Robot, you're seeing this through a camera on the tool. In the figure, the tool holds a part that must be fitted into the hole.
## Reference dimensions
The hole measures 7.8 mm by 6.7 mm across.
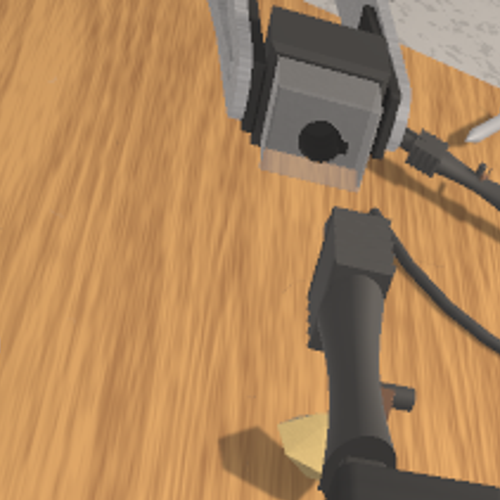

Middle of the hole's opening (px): (320,142)
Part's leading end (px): (346,225)
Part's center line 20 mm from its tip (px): (350,314)
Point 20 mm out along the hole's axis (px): (322,214)
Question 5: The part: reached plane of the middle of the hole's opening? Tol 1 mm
No
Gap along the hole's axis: 21.4 mm
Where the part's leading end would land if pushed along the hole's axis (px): (341,147)
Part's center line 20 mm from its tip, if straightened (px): (351,312)
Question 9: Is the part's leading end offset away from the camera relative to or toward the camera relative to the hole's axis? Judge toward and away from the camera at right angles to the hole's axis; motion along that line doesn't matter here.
Away
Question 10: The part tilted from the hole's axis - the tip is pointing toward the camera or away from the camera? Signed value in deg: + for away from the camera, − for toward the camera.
-1
